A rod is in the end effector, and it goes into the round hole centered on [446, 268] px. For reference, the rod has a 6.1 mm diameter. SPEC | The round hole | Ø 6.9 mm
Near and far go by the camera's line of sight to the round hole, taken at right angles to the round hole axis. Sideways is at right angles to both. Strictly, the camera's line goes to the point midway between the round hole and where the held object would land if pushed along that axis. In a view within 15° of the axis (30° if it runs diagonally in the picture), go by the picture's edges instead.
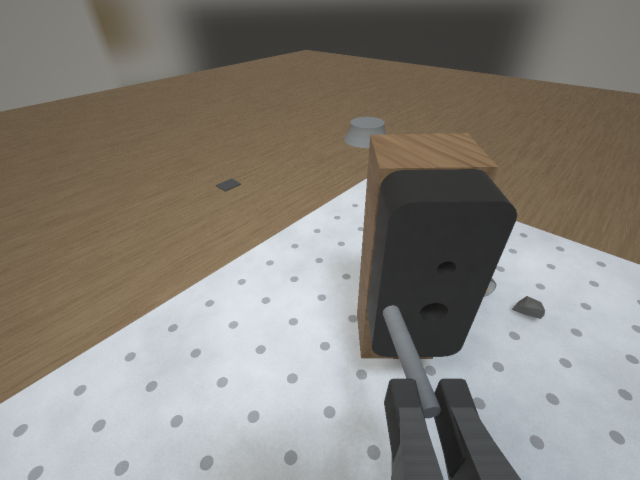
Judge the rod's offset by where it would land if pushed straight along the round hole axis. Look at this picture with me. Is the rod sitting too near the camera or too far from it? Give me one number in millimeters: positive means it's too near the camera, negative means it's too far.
-1.6 mm

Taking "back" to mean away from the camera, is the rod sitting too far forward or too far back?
too far back

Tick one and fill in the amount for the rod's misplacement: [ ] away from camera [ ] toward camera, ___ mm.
Away from camera, 1.6 mm

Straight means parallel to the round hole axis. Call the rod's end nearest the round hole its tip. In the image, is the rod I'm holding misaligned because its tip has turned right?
No

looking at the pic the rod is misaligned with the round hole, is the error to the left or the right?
to the left
